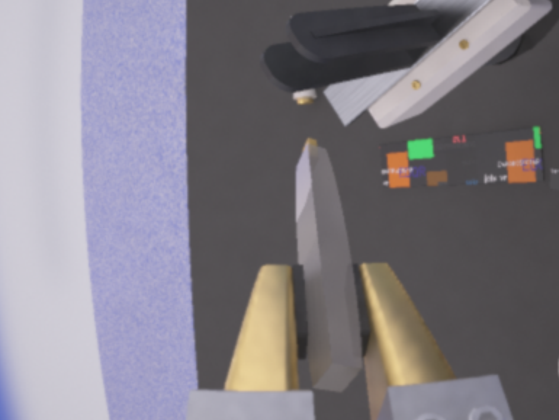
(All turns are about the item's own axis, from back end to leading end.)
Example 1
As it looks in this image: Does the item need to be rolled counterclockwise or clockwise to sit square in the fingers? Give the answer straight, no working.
counterclockwise
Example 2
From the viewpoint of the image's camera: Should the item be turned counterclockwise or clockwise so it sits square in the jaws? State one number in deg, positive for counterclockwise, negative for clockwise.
20
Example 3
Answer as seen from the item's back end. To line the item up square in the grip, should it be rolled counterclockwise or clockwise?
counterclockwise
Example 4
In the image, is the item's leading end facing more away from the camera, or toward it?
away
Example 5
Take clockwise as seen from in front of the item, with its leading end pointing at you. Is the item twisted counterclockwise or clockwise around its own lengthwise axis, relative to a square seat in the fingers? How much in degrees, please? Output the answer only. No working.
counterclockwise, 20°
